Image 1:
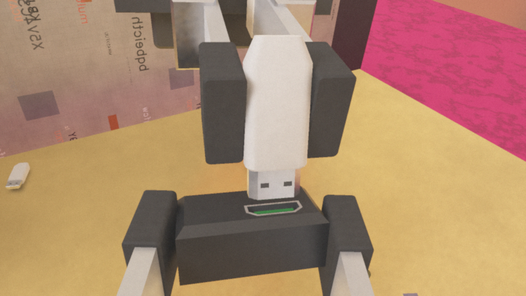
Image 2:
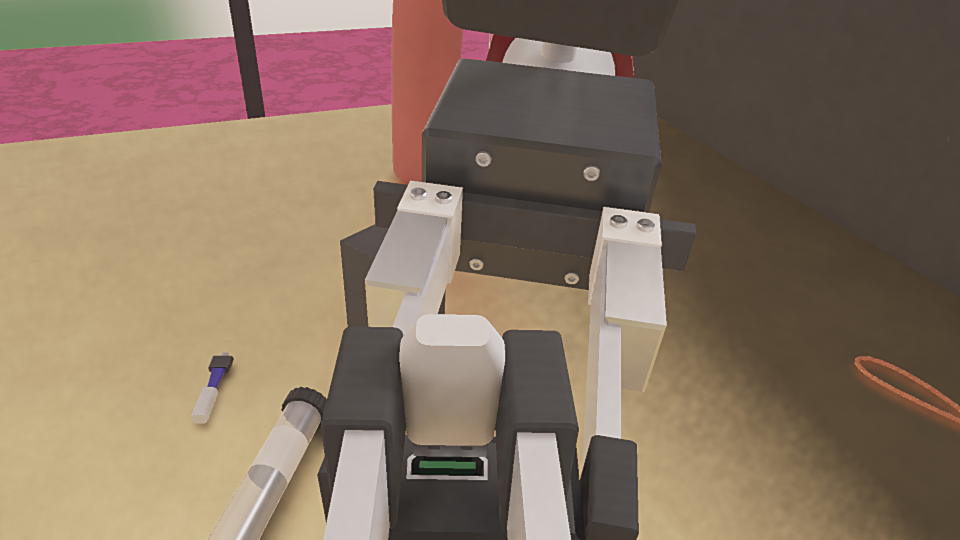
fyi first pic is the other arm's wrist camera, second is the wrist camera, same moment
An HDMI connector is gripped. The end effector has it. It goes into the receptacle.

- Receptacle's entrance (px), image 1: [274, 208]
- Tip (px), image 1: [274, 195]
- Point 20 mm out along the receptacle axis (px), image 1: [274, 139]
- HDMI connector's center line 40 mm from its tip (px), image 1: [278, 40]
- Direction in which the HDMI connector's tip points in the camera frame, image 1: [-0.01, 0.93, 0.36]
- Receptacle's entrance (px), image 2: [447, 463]
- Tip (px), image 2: [450, 446]
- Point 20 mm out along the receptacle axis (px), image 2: [449, 422]
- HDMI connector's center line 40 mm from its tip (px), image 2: [452, 333]
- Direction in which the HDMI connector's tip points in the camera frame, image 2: [-0.04, 0.62, 0.79]
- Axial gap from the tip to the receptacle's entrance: 4.9 mm
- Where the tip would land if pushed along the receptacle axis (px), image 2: [449, 455]
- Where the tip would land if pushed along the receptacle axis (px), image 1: [273, 211]
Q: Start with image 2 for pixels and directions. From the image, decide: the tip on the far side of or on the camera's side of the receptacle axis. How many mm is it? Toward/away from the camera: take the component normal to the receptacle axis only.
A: Far side, 1.7 mm
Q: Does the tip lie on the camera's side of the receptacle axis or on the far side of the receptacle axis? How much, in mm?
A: Far side, 1.7 mm
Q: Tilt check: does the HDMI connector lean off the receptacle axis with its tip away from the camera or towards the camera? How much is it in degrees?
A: Towards, 2 degrees
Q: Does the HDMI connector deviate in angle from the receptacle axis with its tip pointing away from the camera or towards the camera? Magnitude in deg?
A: Towards, 2 degrees
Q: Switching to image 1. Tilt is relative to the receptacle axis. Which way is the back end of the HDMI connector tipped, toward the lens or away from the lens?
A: Toward the lens
